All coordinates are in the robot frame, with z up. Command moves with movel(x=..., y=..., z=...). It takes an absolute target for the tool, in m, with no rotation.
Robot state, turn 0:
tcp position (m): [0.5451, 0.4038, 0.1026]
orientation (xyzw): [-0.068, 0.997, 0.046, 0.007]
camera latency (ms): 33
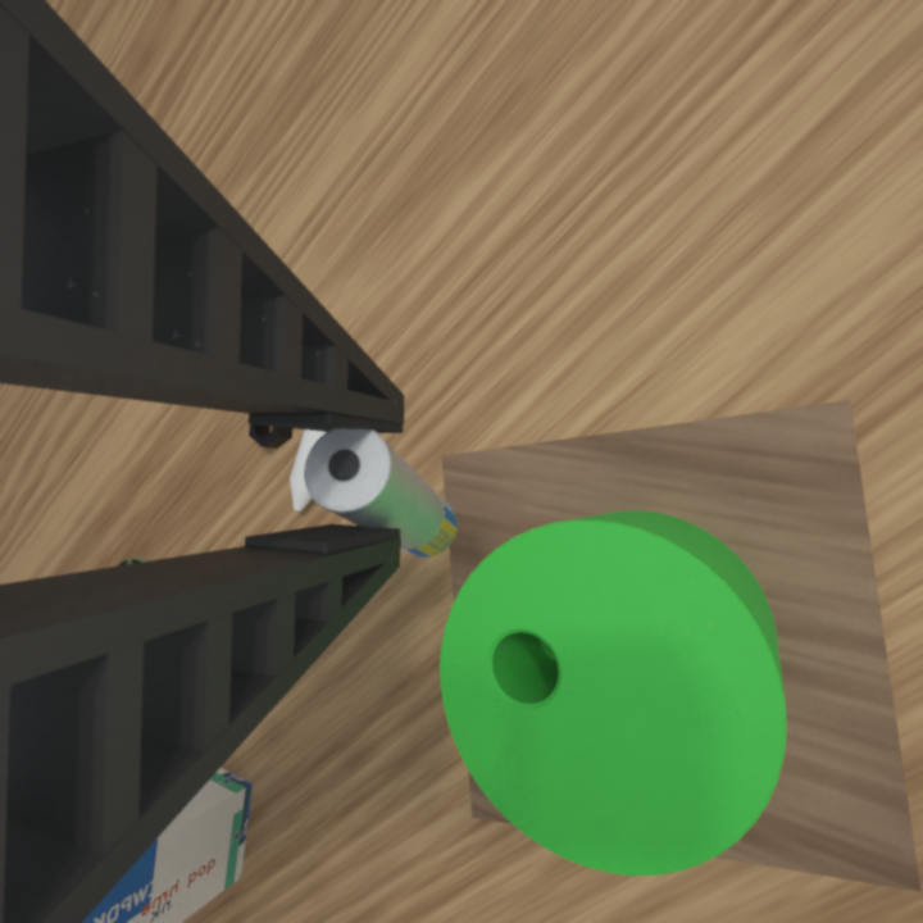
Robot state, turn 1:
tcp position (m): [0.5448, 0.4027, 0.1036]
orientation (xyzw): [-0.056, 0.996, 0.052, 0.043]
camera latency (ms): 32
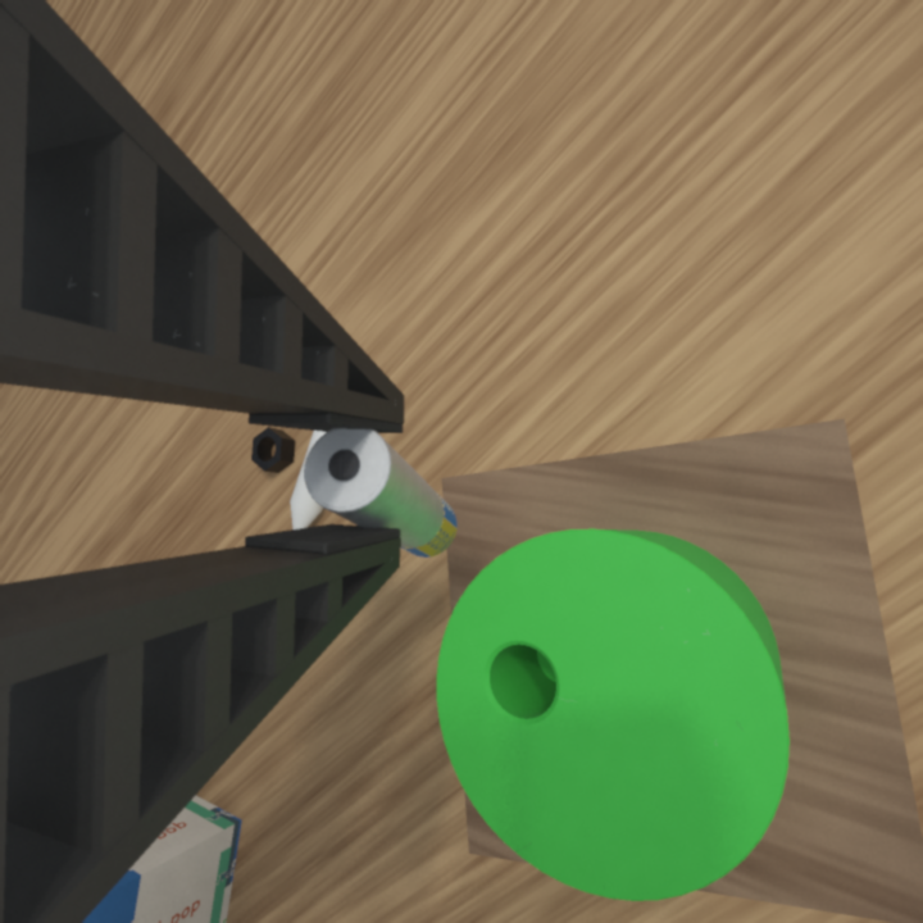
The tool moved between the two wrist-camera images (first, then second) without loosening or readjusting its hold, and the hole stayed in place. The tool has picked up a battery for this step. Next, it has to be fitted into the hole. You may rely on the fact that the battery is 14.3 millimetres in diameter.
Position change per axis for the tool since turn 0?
[-0.0003, -0.0011, 0.0010]
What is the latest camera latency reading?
32 ms
